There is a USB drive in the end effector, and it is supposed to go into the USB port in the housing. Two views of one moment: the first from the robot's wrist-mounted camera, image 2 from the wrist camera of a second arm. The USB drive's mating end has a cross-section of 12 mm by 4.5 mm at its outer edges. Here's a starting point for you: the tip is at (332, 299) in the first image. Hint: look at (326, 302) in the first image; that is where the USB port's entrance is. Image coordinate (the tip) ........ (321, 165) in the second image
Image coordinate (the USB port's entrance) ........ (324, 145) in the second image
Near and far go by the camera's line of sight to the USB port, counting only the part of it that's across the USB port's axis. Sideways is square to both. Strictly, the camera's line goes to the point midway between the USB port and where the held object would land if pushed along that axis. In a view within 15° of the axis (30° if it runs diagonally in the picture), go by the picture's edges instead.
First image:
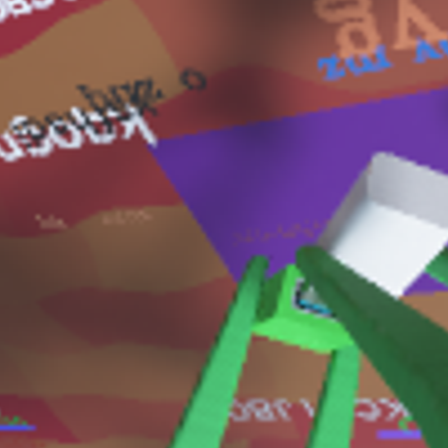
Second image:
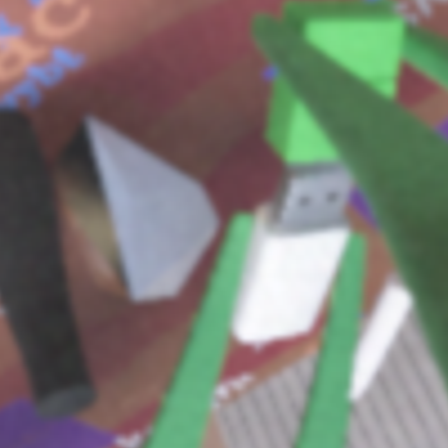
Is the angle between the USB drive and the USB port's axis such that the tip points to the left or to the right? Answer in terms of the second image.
Right
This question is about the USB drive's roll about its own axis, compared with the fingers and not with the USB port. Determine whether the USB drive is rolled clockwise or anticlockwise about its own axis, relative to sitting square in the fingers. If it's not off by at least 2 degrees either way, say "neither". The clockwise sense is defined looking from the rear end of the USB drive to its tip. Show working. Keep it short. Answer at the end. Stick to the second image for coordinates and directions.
Across its tip, its midline runs from (290, 169) to (352, 160)
Square in the fingers, that would run from (287, 159) to (355, 170)
So it's rolled about 24° clockwise
Final answer: Clockwise
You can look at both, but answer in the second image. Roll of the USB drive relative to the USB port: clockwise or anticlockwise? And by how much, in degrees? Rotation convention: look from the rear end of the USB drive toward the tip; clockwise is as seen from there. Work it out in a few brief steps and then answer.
Across its tip, its midline runs from (290, 169) to (352, 160)
Matched to the USB port, that would run from (289, 167) to (353, 162)
So it's rolled about 4° clockwise
Final answer: Clockwise, 4 degrees
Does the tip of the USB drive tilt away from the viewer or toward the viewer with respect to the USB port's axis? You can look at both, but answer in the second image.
Toward
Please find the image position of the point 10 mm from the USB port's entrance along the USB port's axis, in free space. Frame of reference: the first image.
(343, 294)
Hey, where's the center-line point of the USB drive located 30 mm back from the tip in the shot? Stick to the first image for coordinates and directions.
(394, 220)
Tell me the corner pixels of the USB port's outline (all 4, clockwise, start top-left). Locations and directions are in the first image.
(299, 280), (359, 298), (354, 323), (293, 305)
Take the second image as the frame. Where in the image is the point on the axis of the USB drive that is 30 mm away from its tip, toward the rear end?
(281, 285)
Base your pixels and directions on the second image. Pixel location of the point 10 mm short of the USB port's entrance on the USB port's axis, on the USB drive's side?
(315, 199)
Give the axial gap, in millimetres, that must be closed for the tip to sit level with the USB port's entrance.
3.5 mm
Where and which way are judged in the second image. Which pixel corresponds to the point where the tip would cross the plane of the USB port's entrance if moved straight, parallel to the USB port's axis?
(324, 145)
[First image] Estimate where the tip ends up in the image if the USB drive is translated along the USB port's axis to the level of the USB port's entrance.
(326, 302)
